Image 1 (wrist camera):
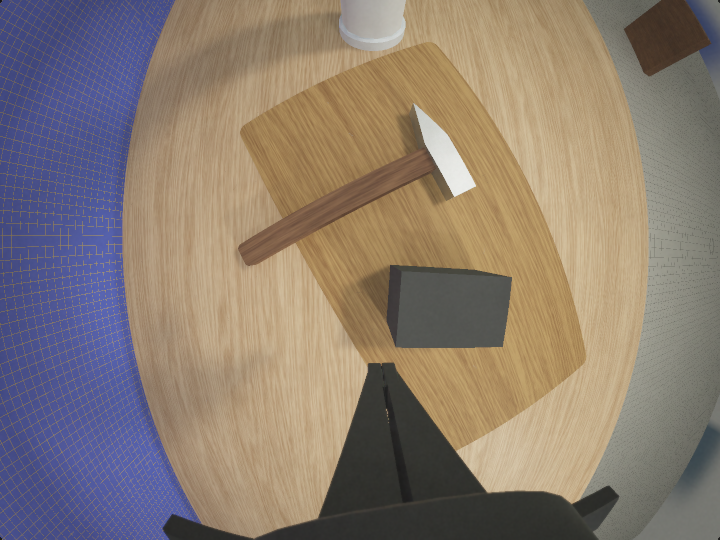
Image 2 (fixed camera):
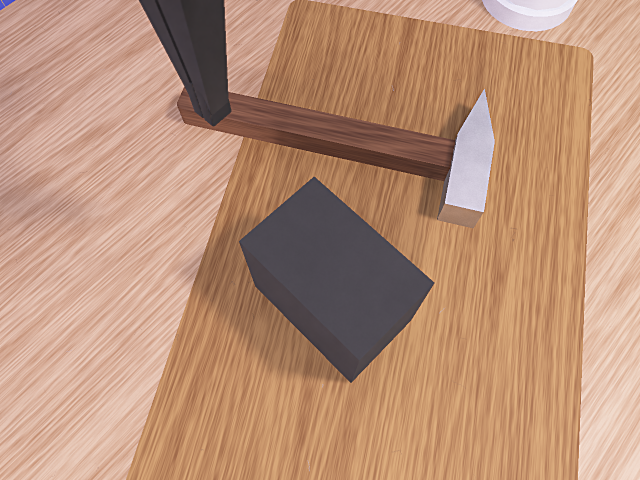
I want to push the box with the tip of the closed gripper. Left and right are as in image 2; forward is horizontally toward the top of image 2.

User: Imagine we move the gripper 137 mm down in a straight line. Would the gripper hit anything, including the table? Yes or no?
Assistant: No
